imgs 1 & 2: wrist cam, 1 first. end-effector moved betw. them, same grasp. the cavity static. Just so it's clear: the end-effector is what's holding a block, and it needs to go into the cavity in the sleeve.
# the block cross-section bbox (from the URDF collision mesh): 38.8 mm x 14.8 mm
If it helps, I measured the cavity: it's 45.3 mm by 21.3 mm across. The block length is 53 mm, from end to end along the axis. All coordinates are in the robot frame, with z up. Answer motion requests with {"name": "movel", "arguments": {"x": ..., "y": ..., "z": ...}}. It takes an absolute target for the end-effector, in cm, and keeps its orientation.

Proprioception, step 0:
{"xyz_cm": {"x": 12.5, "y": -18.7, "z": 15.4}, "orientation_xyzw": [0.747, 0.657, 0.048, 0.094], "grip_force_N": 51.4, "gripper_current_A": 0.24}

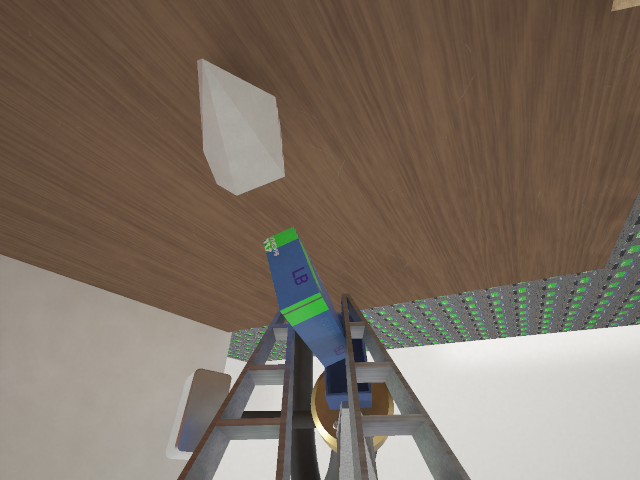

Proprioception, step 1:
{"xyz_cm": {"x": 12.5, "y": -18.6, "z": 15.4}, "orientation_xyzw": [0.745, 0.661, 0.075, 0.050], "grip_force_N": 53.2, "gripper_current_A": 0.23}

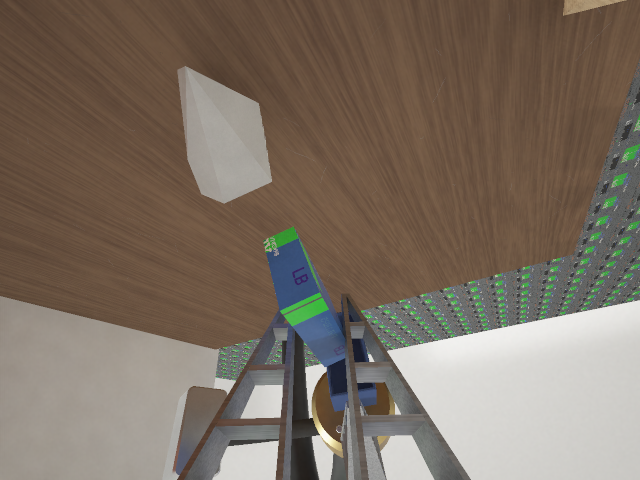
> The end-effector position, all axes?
{"x": 12.5, "y": -18.6, "z": 15.4}

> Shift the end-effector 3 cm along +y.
{"name": "movel", "arguments": {"x": 12.5, "y": -15.6, "z": 15.4}}

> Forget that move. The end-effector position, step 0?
{"x": 12.5, "y": -18.7, "z": 15.4}
